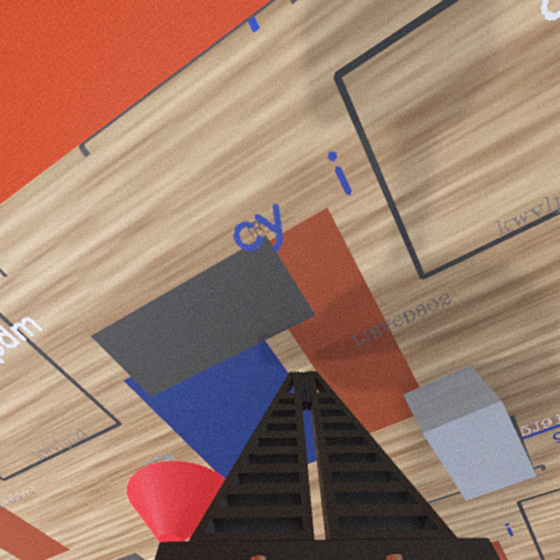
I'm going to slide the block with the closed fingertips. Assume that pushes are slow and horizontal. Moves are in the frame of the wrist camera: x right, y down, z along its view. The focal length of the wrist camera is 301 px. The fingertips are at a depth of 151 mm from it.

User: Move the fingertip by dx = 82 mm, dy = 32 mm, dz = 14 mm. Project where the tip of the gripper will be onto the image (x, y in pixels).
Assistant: (449, 425)

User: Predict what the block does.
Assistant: It slides along with almost no turn.
